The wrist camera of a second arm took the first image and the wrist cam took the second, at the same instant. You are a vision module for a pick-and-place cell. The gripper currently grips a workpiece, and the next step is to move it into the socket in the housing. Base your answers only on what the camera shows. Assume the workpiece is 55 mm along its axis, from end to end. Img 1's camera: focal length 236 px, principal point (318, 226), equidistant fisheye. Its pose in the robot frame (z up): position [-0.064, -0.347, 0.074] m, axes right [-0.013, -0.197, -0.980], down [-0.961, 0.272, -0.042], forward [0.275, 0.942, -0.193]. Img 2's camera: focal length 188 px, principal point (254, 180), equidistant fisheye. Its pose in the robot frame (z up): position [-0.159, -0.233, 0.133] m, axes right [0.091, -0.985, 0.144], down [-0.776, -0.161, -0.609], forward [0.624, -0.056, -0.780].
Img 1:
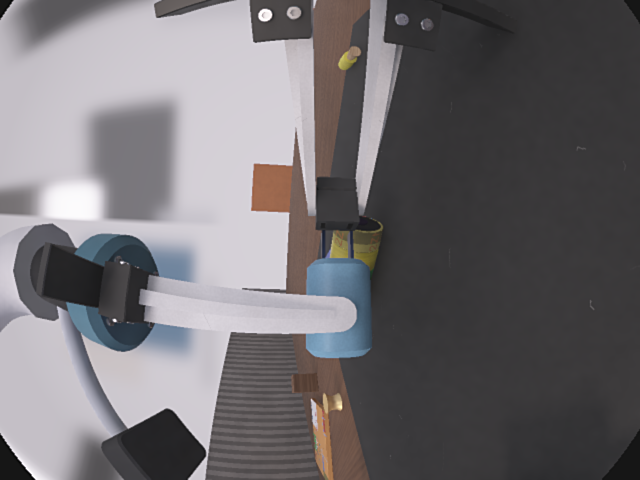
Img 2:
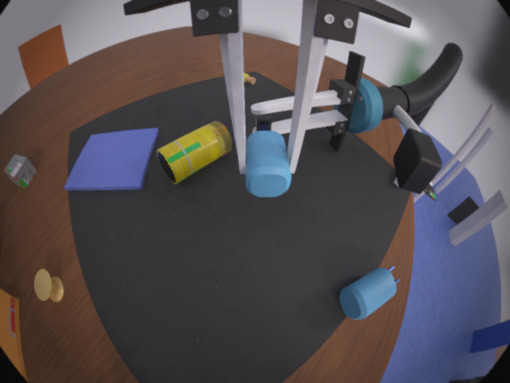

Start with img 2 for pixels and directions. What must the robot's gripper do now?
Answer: It's lined up and straight, so push it straight in.

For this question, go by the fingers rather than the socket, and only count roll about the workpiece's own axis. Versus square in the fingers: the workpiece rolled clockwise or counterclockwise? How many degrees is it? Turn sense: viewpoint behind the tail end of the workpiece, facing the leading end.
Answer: 0°
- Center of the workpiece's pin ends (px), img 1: (336, 232)
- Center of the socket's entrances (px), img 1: (336, 226)
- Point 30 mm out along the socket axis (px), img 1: (337, 289)
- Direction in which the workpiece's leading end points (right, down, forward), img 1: [0.00, -0.93, 0.37]
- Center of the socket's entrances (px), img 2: (263, 129)
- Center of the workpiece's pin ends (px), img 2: (264, 131)
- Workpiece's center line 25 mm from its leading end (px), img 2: (265, 152)
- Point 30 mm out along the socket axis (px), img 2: (266, 154)
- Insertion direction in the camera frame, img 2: [-0.01, -0.76, 0.64]
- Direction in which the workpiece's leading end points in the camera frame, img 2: [-0.01, -0.76, 0.64]
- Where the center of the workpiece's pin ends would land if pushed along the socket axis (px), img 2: (263, 129)
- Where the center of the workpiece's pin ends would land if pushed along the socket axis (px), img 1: (336, 226)
